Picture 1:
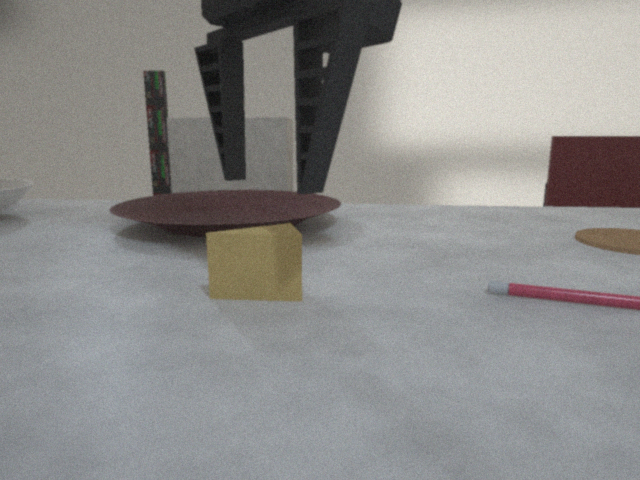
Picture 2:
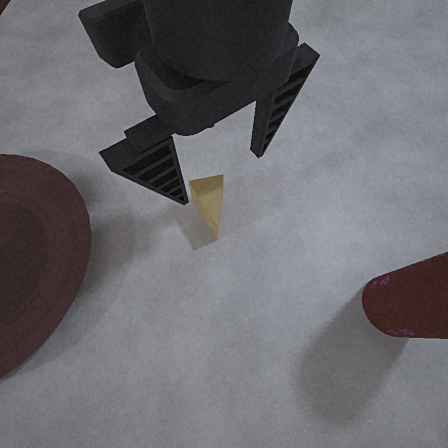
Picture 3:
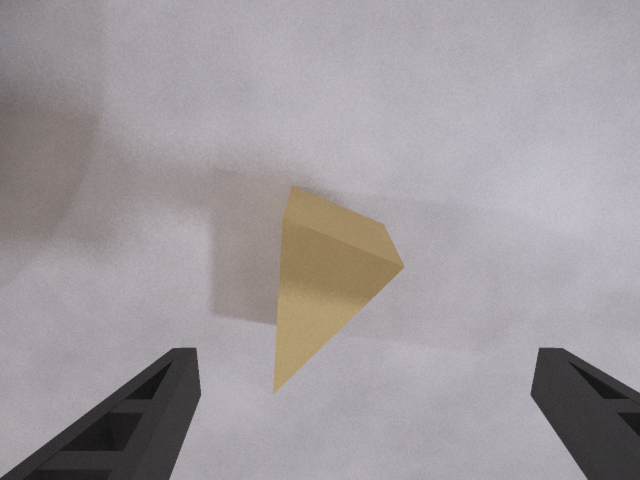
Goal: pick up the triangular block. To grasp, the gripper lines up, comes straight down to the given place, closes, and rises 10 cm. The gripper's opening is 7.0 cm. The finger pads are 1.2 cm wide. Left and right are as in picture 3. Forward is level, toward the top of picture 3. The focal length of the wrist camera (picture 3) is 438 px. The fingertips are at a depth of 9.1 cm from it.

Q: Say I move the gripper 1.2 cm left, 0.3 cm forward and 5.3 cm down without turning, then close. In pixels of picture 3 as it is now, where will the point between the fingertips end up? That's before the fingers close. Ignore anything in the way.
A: (312, 263)

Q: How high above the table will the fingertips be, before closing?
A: 1.1 cm

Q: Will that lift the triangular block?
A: Yes
